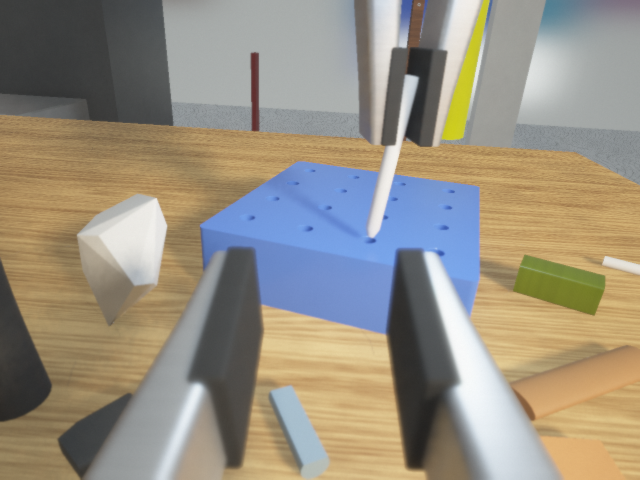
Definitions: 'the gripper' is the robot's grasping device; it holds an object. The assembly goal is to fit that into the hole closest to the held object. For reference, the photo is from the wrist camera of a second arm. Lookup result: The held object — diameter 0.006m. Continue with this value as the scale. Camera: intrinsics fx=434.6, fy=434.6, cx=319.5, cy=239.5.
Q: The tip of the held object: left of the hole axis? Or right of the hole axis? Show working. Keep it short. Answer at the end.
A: Lower end at (370, 235), hole at (367, 239)
Gap along the axis ≈ 3.5 mm
Pushed straight in, it lands at (369, 243)
Its miss has a component of 2.2 px right
Scale that way ≈ 2.34 px/mm
Offset = 2.2 / 2.34 = 0.9 mm
Answer: Right
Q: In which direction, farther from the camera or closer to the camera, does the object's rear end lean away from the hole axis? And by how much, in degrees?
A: 4° farther
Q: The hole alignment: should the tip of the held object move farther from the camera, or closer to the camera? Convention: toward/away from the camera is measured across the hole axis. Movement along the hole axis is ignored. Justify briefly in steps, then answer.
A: Lower end at (370, 235), hole at (367, 239)
Gap along the axis ≈ 3.5 mm
Pushed straight in, it lands at (369, 243)
Its miss has a component of 3.4 px closer to the camera
Scale that way ≈ 0.98 px/mm
Offset = 3.4 / 0.98 = 3.5 mm
Answer: Farther
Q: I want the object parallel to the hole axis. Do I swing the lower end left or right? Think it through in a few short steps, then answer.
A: Lower end at (370, 235)
50 mm back along its center line: (400, 116)
If it were straight, that would be at (383, 114)
The difference has a component of 17.3 px right
At about 2.67 px/mm, that's 17.3 / 2.67 = 6.5 mm
Its rear end leans asin(6.5 / 50) = 7° that way, so its lower end points left
Answer: Right
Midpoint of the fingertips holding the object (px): (397, 138)
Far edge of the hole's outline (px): (368, 236)
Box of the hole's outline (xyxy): [359, 236, 375, 243]
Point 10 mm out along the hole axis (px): (370, 218)
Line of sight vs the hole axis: 65°
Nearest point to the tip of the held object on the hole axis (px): (368, 232)
